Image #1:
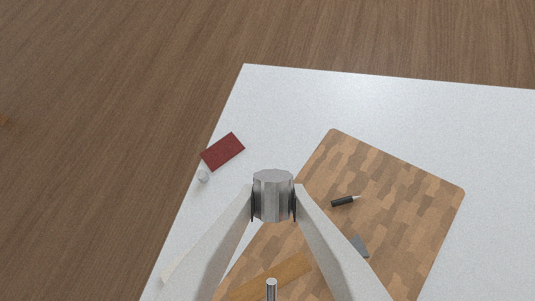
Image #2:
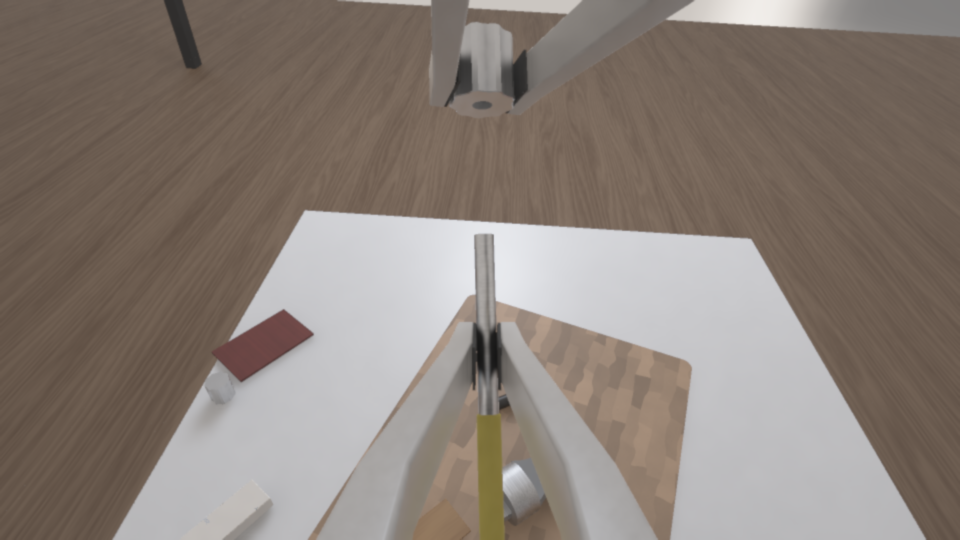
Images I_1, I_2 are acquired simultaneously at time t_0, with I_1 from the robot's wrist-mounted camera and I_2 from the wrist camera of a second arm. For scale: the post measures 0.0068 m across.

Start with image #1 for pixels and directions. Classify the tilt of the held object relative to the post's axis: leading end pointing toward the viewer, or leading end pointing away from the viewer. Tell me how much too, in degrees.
0°

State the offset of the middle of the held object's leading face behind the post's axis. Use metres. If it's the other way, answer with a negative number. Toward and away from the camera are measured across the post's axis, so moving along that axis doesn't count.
+0.0009
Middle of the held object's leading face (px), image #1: [273, 213]
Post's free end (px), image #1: [271, 281]
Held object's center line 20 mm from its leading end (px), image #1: [273, 181]
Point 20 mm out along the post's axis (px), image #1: [271, 253]
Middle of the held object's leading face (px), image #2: [482, 105]
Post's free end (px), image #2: [483, 235]
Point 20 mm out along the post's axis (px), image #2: [482, 177]
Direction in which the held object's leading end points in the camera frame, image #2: [0.03, 0.99, -0.11]
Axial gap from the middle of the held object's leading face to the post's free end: 0.0461 m
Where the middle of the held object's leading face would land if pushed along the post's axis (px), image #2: [485, 235]
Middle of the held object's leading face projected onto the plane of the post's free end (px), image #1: [273, 280]

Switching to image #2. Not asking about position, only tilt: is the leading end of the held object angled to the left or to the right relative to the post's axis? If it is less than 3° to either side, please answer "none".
none
